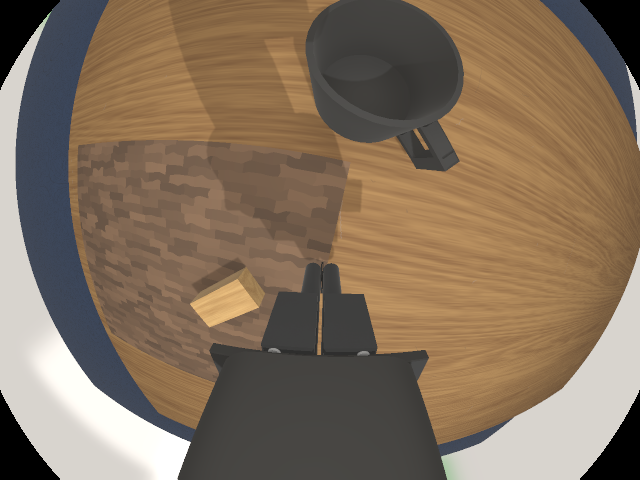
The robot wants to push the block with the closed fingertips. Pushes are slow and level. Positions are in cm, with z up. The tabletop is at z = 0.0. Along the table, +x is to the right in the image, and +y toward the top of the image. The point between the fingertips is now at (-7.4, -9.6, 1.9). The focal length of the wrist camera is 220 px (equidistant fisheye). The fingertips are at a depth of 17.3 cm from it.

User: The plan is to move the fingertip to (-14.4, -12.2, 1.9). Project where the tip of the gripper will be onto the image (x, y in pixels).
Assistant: (243, 294)

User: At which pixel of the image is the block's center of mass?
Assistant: (226, 299)

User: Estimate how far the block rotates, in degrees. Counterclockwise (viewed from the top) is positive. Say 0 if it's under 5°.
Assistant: 0

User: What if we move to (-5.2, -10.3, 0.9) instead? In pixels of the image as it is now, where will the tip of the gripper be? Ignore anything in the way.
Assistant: (348, 272)

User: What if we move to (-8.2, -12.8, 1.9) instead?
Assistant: (312, 303)

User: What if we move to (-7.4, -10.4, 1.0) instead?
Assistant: (322, 273)

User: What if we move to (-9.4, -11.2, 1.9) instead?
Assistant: (298, 287)

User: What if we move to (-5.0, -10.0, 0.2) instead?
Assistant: (350, 266)
